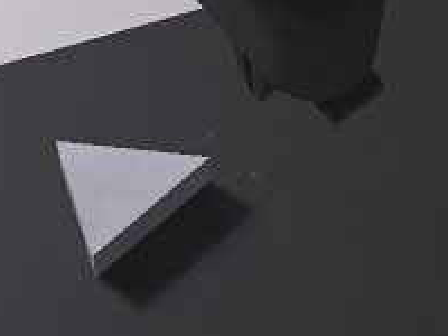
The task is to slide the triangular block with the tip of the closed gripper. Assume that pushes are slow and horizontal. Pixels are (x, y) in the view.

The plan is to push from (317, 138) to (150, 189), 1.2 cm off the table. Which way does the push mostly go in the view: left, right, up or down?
left

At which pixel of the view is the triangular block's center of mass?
(121, 196)

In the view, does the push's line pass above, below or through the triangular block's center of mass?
Through it

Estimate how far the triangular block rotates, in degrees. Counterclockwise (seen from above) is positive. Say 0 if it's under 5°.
0
